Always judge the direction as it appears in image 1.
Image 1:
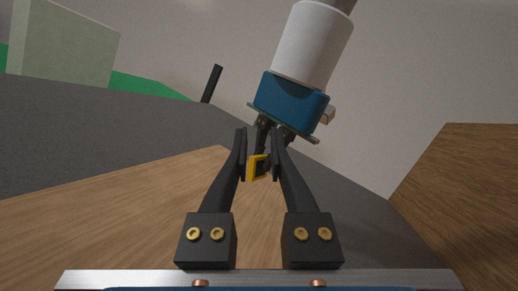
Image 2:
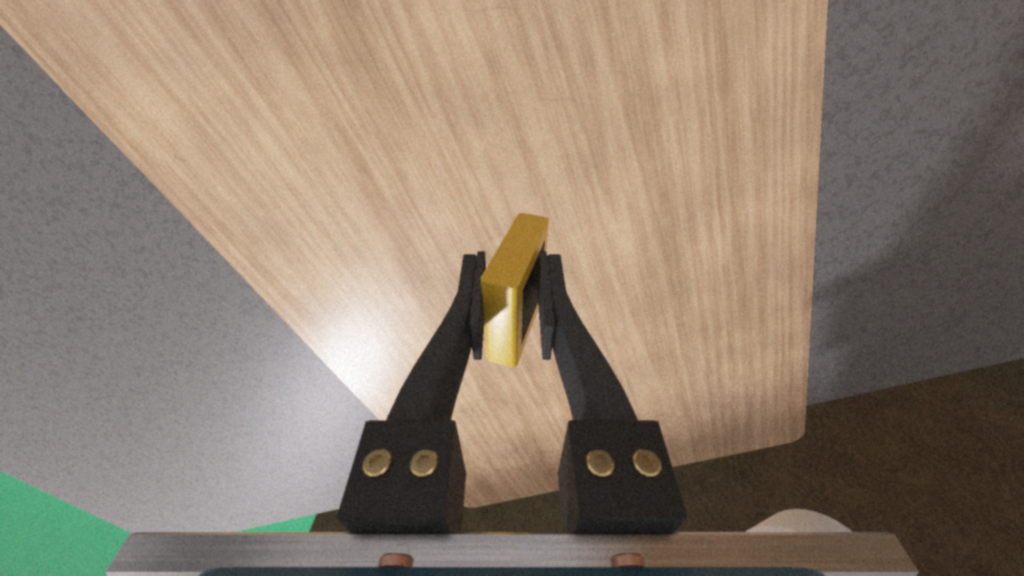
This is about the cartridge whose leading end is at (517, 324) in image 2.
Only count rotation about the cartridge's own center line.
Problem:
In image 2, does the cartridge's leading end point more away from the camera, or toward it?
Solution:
Away

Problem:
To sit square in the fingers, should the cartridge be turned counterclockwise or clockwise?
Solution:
Clockwise
